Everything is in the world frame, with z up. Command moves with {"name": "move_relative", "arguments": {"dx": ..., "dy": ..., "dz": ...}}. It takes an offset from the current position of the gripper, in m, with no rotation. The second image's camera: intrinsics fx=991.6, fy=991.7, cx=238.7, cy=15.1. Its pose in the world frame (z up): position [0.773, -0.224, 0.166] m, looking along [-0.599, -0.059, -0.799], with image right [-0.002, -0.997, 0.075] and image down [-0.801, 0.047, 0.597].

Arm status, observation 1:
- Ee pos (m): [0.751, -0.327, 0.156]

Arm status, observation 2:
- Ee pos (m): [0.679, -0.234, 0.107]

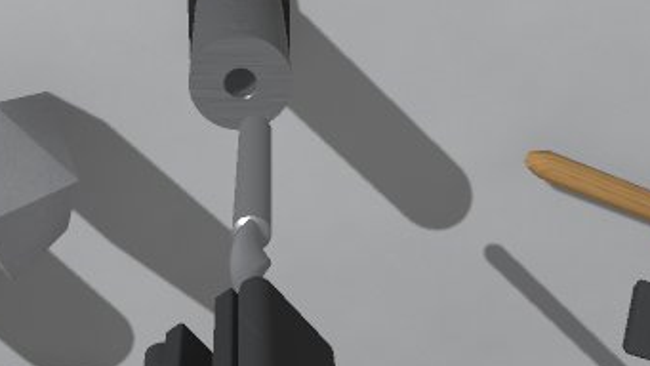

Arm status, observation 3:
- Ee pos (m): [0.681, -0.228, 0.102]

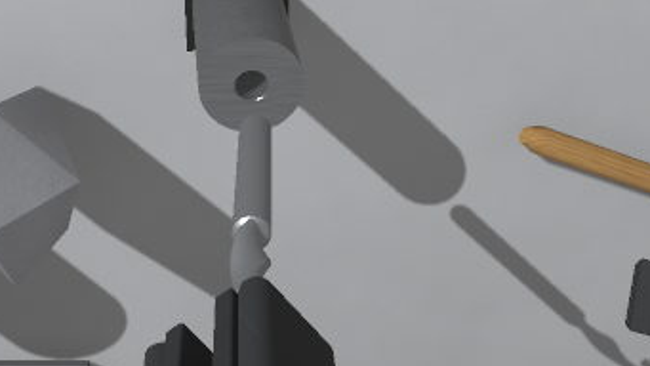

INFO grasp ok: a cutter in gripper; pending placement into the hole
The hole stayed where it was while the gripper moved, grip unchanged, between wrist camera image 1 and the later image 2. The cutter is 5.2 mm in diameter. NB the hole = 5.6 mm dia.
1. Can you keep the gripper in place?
{"name": "move_relative", "arguments": {"dx": 0.000, "dy": 0.000, "dz": 0.000}}

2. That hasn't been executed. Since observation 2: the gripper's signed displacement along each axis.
[0.002, 0.006, -0.005]
